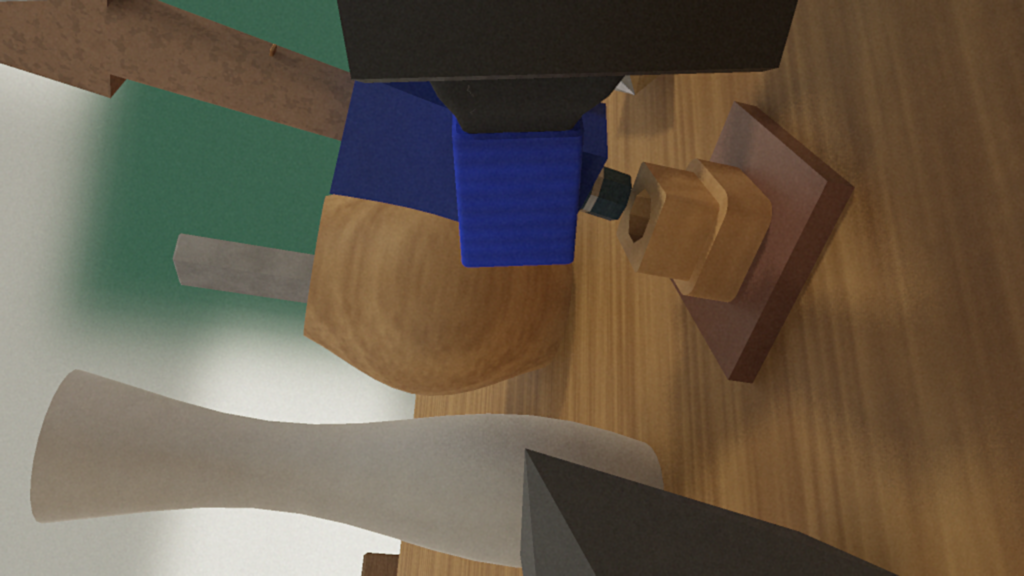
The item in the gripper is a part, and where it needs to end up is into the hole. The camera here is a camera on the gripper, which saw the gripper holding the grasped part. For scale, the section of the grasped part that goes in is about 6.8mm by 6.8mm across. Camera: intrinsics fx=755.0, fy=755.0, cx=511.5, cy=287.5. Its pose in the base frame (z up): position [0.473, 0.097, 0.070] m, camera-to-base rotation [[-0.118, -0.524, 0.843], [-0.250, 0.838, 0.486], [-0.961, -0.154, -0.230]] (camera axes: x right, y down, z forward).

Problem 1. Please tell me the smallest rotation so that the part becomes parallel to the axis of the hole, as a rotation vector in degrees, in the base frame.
[-5, -6, 0]

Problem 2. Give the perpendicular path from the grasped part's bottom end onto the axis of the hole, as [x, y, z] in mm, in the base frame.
[-4.4, 0.3, 0.0]
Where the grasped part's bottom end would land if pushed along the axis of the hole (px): (632, 200)
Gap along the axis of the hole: 1.7 mm

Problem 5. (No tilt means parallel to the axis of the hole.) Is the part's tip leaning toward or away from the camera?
It's leaning toward the camera.
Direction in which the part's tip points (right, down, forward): [0.94, 0.28, 0.19]

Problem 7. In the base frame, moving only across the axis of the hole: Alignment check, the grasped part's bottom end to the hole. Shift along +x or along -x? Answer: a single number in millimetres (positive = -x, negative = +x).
4.4
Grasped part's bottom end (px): (621, 198)

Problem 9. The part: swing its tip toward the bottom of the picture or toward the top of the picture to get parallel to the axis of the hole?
Up
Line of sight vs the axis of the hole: 68 deg
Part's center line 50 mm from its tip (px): (280, 85)

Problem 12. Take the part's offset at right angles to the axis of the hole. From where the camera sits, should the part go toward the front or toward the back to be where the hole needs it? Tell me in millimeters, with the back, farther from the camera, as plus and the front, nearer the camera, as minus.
-3.9 mm

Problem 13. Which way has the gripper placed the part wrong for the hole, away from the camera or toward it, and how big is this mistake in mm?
Away from the camera, 3.9 mm.
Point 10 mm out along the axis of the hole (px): (573, 203)
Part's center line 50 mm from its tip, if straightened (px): (268, 129)
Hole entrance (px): (639, 216)
